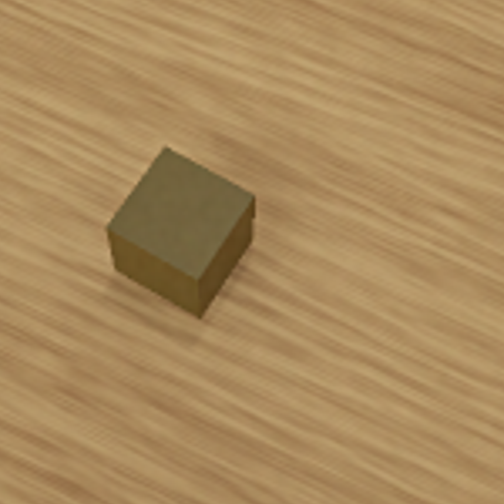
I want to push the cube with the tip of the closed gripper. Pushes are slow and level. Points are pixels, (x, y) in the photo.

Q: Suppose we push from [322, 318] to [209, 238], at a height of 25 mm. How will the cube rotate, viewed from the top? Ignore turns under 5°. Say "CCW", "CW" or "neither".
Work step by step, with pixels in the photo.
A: In the photo, it goes mostly left.
The center of mass is at [182, 233]. Projected to the push's height, it's at [181, 218].
The push's line passes through the center of mass.
Pushing left, through the center of mass, slides it with almost no turn.
Answer: neither
